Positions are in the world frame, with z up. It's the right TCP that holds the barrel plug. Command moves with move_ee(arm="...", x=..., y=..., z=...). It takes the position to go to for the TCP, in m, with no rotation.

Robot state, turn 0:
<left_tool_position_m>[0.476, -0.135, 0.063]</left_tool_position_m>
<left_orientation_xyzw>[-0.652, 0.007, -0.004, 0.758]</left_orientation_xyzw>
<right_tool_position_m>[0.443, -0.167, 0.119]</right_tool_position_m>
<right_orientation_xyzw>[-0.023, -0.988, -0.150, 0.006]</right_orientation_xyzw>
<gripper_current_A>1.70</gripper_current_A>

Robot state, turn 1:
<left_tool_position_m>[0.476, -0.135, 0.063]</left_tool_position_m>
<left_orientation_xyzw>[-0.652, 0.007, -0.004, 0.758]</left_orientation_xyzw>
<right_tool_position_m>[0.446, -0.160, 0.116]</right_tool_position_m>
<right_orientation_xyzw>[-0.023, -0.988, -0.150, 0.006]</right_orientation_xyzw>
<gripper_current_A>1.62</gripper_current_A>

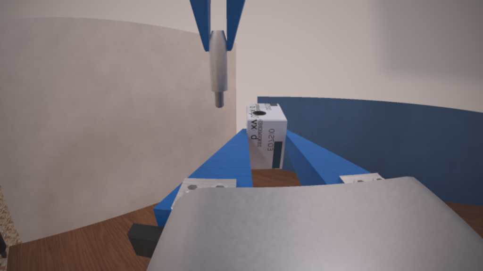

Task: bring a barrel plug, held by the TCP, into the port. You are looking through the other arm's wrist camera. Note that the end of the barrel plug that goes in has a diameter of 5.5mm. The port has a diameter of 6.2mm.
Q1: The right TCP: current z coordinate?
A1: 0.116
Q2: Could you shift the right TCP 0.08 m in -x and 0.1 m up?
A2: move_ee(arm="right", x=0.366, y=-0.160, z=0.216)
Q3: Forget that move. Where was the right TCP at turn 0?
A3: [0.443, -0.167, 0.119]
